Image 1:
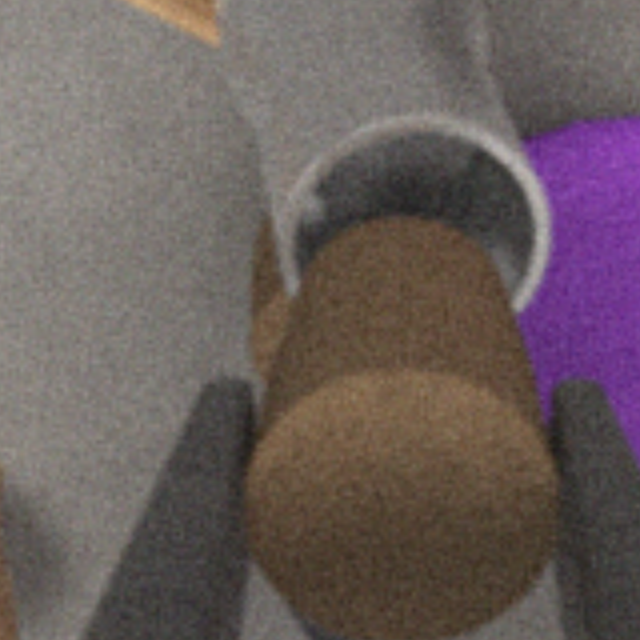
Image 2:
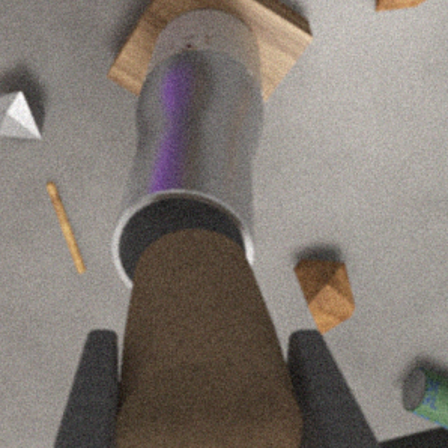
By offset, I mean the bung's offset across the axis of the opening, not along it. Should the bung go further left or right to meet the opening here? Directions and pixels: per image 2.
left

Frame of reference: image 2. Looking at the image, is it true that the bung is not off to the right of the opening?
No

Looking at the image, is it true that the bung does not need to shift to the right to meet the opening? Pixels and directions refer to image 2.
Yes

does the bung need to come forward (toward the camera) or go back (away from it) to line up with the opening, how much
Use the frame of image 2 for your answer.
back, 2.9 mm

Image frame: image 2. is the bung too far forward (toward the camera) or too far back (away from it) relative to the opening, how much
too far forward, 2.9 mm

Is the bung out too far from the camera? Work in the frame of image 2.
No

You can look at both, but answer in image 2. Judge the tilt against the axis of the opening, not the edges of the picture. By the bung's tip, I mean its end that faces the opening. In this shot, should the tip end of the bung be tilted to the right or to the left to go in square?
It should be tilted to the right.

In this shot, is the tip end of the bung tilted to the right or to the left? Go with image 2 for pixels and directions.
It's tilted to the left.

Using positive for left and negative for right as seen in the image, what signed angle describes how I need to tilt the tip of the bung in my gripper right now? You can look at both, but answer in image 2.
-7°
